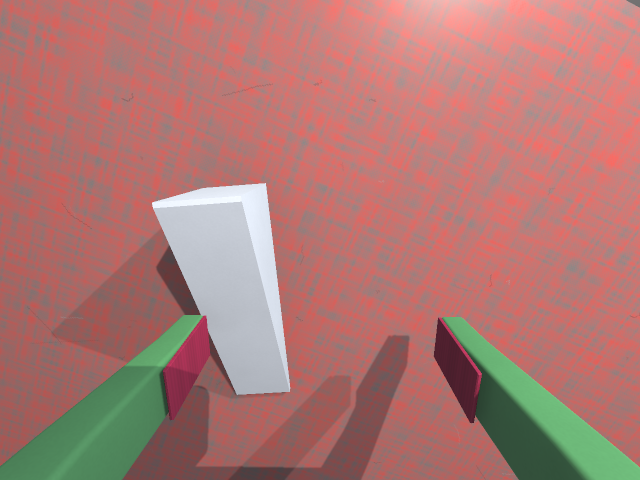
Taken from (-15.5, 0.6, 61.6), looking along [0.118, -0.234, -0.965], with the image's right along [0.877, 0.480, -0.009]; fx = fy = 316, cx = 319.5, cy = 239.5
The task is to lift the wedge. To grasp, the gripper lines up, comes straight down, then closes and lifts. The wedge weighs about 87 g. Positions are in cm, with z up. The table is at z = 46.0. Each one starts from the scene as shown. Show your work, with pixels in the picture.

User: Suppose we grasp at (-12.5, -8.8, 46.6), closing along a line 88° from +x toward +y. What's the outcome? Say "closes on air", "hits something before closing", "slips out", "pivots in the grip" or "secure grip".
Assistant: Open fingertips: (244, 405) and (336, 263)
Their height above the table: 0.6 cm
Way in: clear.
The fingers overlap it by 1.5 cm from their tips.
They meet a corner or a slope.
That's too steep for friction to hold.
Answer: slips out

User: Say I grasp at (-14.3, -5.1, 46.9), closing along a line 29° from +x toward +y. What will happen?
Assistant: Open fingertips: (188, 269) and (391, 269)
Their height above the table: 0.9 cm
Way in: clear.
The fingers overlap it by 2.9 cm from their tips.
Width at the pads: 3.0 cm
Once gripped, the pads press on it head-on.
Weight: about 87 g
Center of mass: (238, 278), 0.2 cm horizontally from the middle of where it's gripped
The pads can hold that.
Answer: It's held firmly, and lifts cleanly.

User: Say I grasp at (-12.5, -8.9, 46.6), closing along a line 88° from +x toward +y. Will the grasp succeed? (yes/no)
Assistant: Open fingertips: (245, 406) and (336, 265)
Their height above the table: 0.6 cm
Way in: clear.
The fingers overlap it by 1.6 cm from their tips.
They meet a corner or a slope.
That's too steep for friction to hold.
Answer: no

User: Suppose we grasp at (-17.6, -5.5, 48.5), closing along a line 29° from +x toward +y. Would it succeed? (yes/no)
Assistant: Open fingertips: (101, 256) and (330, 257)
Their height above the table: 2.5 cm
Way in: clear.
The fingers overlap it by 1.8 cm from their tips.
Width at the pads: 3.3 cm
Once gripped, the pads press on it about 5° from head-on.
Weight: about 87 g
Center of mass: (238, 278), 1.4 cm horizontally from the middle of where it's gripped
The pads can hold that.
Answer: yes

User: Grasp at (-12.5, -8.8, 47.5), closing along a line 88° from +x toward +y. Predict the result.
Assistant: Open fingertips: (241, 419) and (337, 271)
Their height above the table: 1.5 cm
Way in: clear.
The fingers overlap it by 0.6 cm from their tips.
They meet a corner or a slope.
That's too steep for friction to hold.
Answer: It slips out of the fingers as they lift.

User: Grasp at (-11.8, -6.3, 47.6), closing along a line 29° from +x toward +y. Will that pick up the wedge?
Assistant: Open fingertips: (219, 317) and (424, 318)
Their height above the table: 1.6 cm
Way in: a finger hits the wedge at (200, 311).
Answer: No

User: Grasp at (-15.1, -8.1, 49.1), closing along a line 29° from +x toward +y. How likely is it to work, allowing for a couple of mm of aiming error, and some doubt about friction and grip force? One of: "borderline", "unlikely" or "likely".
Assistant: Open fingertips: (126, 333) and (350, 334)
Their height above the table: 3.1 cm
Way in: clear.
Between the pads: nothing. They close 0.2 cm short of it.
Answer: unlikely

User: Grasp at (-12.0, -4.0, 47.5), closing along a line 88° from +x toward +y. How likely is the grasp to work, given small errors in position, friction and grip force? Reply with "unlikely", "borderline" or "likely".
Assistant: Open fingertips: (290, 355) and (402, 185)
Their height above the table: 1.5 cm
Way in: a finger hits the wedge at (273, 350).
Answer: unlikely
